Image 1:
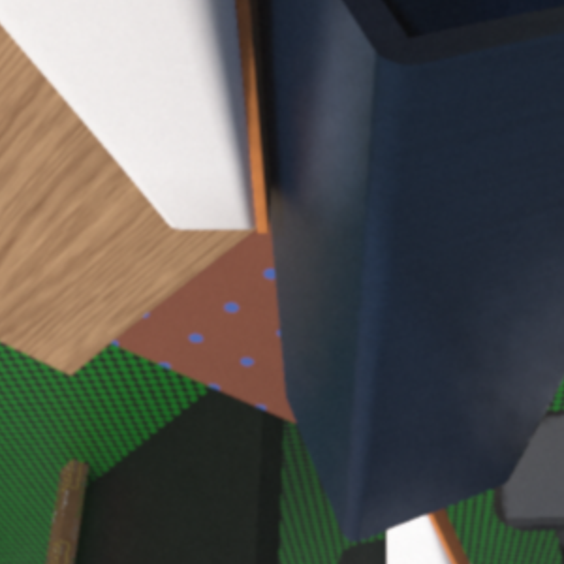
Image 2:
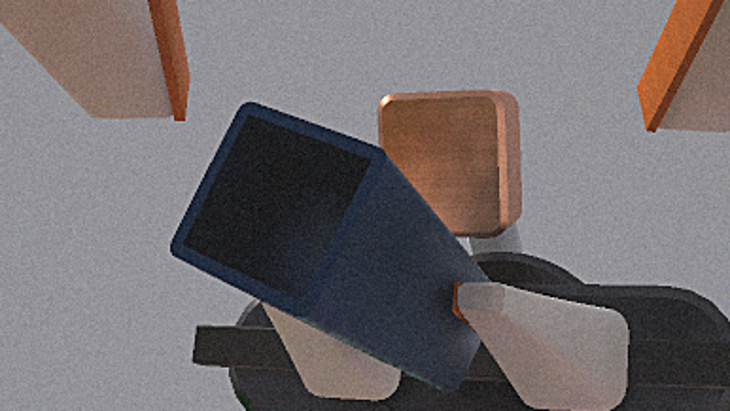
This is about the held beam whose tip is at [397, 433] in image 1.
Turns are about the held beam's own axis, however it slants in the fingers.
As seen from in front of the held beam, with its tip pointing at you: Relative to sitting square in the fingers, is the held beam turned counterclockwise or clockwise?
clockwise
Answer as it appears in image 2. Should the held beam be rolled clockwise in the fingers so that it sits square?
no
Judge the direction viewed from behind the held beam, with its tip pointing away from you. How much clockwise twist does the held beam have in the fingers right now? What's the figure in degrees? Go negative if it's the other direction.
-22.0
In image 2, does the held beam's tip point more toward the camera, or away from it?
toward
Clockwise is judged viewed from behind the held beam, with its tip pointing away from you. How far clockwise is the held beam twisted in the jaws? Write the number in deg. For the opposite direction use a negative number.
-22.0
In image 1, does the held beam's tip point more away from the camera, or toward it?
away
